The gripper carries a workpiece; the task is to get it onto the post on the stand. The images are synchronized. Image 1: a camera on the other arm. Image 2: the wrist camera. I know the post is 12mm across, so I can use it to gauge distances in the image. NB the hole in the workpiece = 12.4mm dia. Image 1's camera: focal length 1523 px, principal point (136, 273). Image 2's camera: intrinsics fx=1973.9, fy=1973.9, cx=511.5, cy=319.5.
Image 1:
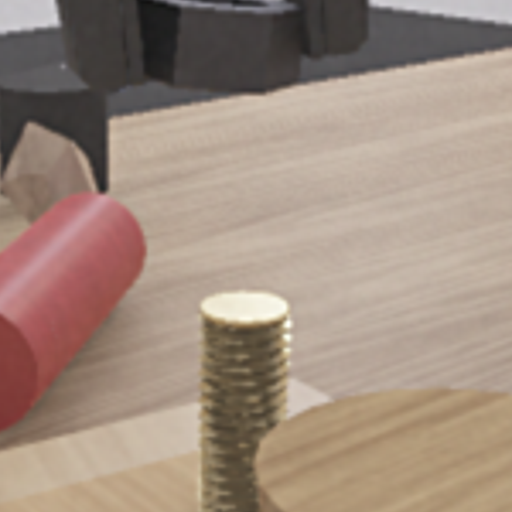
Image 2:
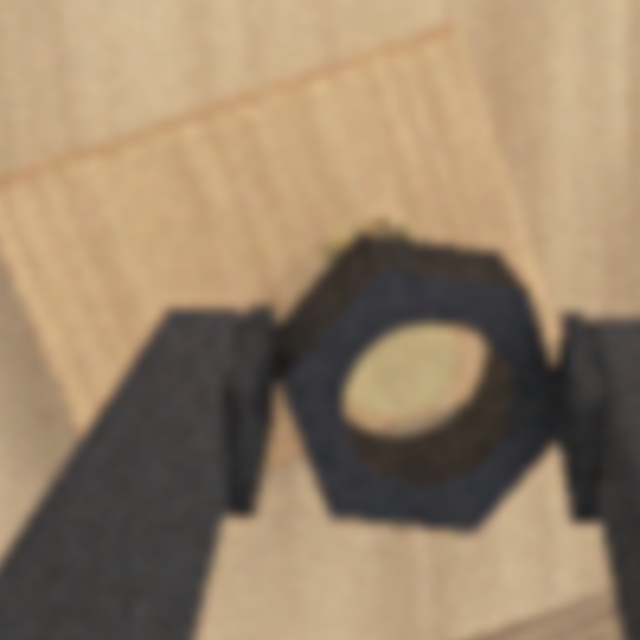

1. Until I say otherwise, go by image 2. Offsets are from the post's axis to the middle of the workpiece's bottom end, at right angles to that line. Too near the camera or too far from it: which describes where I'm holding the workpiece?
Too near the camera.
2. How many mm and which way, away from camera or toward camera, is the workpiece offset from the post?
10.3 mm toward the camera.
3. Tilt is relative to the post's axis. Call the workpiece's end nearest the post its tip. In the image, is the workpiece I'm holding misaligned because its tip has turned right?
No
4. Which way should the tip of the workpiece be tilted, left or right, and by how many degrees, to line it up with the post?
Right, 6 degrees
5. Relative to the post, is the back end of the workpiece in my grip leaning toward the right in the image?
Yes
